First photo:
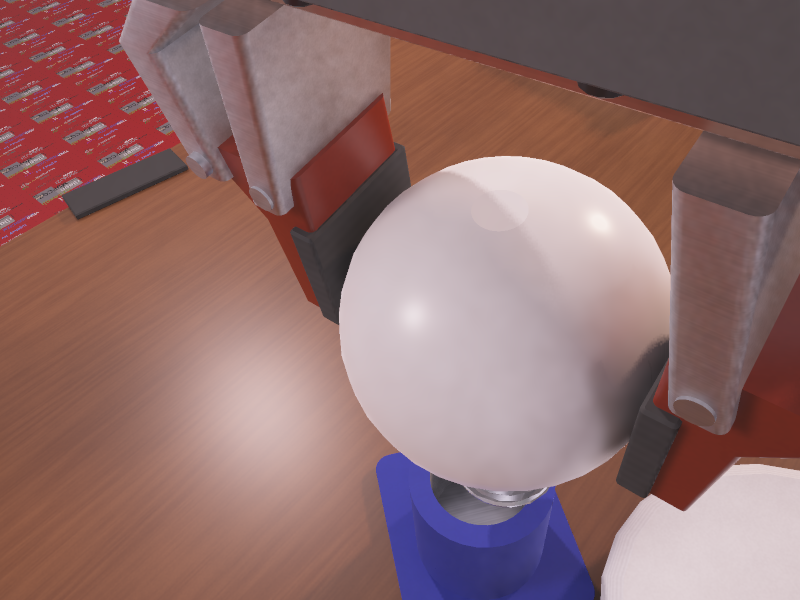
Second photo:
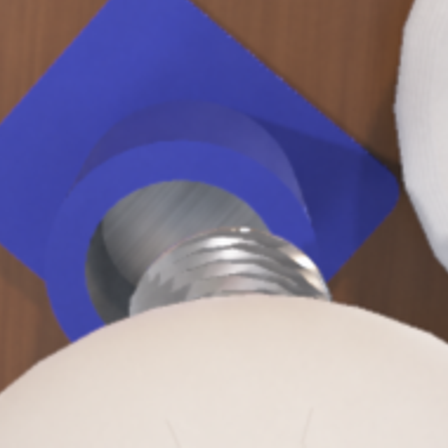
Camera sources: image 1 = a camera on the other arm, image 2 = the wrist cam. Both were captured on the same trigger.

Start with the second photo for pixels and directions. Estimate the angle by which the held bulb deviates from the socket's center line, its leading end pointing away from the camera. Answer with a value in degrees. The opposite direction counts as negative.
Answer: -7

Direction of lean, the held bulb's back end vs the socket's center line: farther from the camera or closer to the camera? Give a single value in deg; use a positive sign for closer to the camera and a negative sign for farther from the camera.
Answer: -7

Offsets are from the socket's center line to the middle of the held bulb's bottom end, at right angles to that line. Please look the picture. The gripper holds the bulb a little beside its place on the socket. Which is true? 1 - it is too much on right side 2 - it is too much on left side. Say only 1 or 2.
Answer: 1

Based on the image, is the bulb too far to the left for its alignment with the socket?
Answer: No

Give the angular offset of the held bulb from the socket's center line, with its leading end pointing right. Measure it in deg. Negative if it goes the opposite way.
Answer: -1

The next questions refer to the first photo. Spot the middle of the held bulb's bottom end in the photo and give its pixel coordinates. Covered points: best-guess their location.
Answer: (504, 458)

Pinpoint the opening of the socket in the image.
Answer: (481, 475)

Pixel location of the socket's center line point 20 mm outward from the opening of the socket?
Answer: (482, 436)

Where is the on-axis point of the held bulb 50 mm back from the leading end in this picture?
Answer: (502, 350)

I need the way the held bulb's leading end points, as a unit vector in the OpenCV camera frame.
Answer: [0.13, 0.59, 0.80]

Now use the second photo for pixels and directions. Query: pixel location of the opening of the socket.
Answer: (182, 272)

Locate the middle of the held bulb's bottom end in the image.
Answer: (231, 312)

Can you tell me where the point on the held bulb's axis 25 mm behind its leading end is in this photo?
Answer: (239, 414)

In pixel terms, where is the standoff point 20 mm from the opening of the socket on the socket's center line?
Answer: (178, 320)

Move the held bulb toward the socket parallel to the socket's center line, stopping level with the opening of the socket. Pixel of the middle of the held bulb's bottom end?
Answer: (229, 274)

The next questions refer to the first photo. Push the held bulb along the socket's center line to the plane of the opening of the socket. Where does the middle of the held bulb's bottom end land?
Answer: (502, 489)
